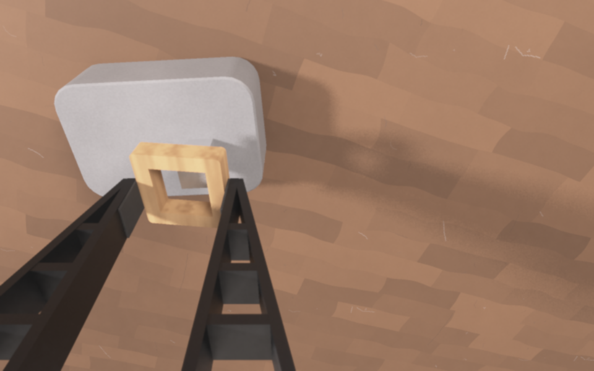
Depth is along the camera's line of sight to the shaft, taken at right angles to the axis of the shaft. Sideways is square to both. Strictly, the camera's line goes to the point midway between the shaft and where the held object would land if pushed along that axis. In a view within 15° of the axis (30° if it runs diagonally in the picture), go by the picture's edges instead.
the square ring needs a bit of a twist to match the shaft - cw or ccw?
ccw
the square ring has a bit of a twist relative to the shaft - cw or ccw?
cw
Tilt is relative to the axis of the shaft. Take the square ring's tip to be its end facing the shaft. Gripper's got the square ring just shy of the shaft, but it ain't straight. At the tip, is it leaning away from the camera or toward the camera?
Toward
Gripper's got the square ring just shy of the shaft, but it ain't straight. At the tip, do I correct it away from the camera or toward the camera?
Away
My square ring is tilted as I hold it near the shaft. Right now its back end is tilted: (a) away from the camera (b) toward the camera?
a
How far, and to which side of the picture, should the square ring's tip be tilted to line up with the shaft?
4° to the left
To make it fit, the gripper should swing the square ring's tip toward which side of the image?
Left
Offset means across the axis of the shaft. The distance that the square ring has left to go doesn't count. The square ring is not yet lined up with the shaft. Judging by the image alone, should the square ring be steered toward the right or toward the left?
Toward the right
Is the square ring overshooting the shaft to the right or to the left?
left
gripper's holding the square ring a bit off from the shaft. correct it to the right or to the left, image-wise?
to the right
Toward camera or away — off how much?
1.2 mm toward the camera.
